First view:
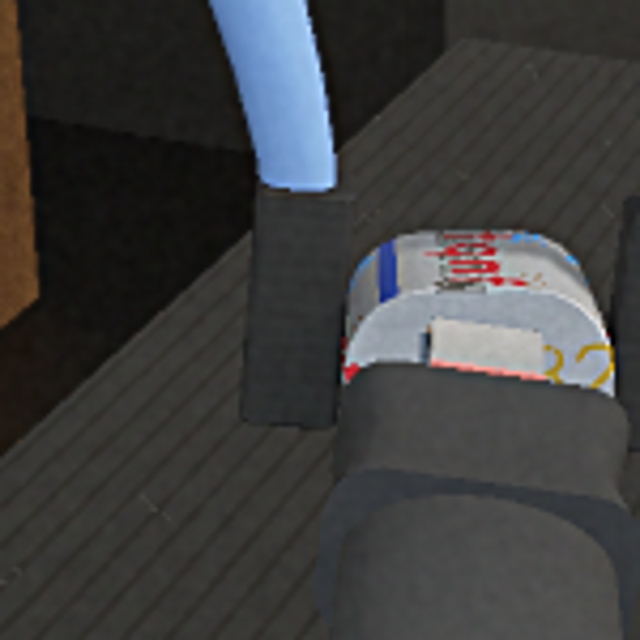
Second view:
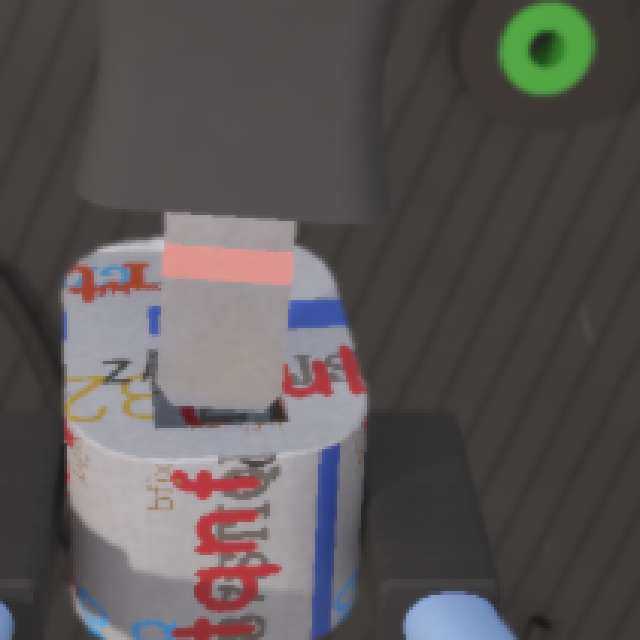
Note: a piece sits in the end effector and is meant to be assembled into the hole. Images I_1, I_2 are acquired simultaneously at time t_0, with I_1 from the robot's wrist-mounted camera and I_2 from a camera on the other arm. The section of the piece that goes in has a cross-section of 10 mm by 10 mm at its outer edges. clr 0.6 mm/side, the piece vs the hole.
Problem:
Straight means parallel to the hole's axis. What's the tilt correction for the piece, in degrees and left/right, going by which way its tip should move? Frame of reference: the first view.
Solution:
4° left

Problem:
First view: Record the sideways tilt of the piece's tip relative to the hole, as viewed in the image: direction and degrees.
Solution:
Right, 4°

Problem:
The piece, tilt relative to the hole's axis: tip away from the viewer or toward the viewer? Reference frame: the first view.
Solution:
toward

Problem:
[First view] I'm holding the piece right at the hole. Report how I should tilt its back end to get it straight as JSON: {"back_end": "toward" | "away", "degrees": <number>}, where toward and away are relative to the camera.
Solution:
{"back_end": "toward", "degrees": 5}

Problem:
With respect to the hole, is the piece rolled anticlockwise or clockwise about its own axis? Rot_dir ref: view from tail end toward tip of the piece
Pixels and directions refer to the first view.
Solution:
clockwise

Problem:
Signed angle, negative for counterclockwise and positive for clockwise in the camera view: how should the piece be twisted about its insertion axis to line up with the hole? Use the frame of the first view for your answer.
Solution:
-8°

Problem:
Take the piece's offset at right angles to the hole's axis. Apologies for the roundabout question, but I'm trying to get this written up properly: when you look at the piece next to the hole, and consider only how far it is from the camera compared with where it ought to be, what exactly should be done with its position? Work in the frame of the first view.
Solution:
Move it farther from the camera
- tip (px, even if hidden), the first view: x=480, y=363
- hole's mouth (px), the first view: x=478, y=387
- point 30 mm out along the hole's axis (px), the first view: x=498, y=508
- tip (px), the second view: x=219, y=385
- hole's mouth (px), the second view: x=215, y=383
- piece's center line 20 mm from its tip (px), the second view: x=234, y=163
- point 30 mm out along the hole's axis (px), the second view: x=219, y=67
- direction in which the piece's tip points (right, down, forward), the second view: [-0.06, 0.95, 0.32]
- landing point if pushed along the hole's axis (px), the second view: x=218, y=407
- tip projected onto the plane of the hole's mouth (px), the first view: x=479, y=355
